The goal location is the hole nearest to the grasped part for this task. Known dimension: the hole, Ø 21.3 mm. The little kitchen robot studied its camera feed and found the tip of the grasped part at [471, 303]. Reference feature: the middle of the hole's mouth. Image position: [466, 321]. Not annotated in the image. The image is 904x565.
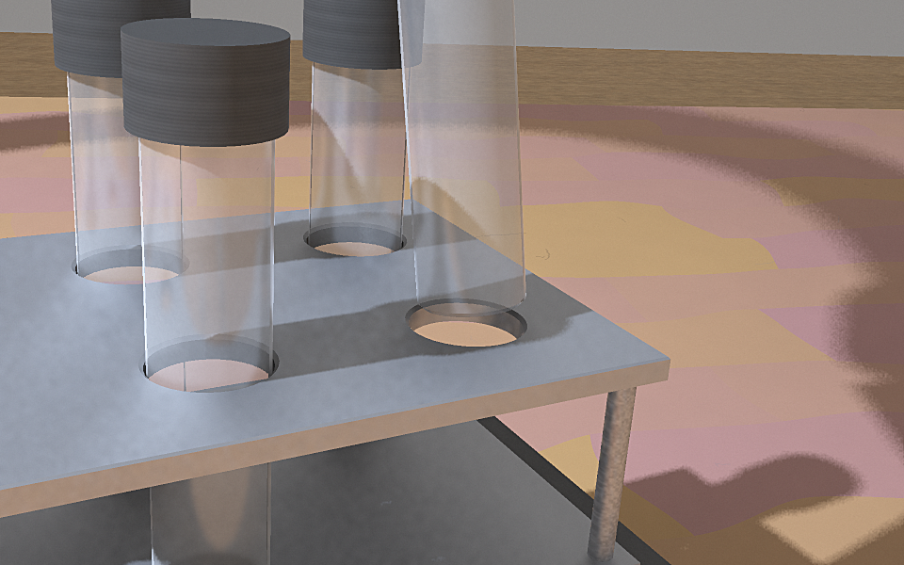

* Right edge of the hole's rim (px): [523, 325]
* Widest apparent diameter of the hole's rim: 114 px
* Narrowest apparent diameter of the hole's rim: 44 px
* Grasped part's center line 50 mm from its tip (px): [457, 31]
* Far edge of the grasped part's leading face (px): [473, 290]
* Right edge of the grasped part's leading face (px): [520, 301]
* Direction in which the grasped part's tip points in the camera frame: [0.05, 0.97, 0.26]
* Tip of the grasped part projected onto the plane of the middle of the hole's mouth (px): [471, 313]
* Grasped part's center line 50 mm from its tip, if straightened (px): [493, 34]

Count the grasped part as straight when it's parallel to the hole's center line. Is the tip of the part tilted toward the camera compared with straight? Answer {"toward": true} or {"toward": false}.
{"toward": true}

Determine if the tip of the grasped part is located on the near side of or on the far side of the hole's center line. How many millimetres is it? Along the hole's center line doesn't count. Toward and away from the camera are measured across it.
Far side, 3.9 mm

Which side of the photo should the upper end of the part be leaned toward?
The right.

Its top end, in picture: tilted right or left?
left
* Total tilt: 9°
